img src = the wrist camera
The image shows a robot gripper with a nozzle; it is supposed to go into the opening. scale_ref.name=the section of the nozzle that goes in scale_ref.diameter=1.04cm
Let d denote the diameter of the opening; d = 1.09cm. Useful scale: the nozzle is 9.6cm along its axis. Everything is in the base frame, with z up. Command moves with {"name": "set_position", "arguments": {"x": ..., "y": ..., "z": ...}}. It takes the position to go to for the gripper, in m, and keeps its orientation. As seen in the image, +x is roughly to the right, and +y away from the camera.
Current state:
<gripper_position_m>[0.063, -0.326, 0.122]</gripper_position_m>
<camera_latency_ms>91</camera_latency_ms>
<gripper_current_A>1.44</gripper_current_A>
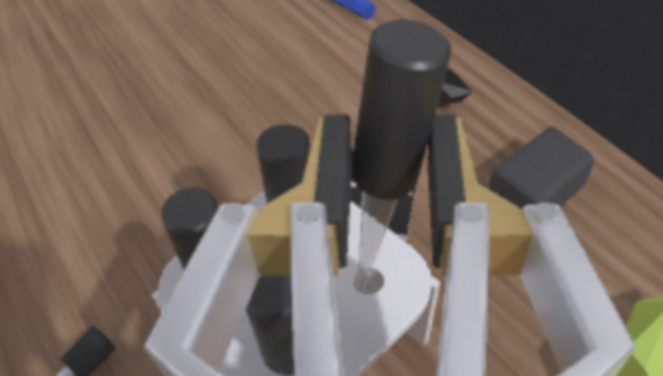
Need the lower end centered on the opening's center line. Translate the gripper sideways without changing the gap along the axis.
{"name": "set_position", "arguments": {"x": 0.065, "y": -0.317, "z": 0.122}}
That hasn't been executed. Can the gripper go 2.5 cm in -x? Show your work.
Now at [0.063, -0.326, 0.122]
Move by [-0.025, 0.000, 0.000]
x: 0.063 - 0.025 = 0.038
y: -0.326 + 0.000 = -0.326
z: 0.122 + 0.000 = 0.122
Final answer: {"name": "set_position", "arguments": {"x": 0.038, "y": -0.326, "z": 0.122}}
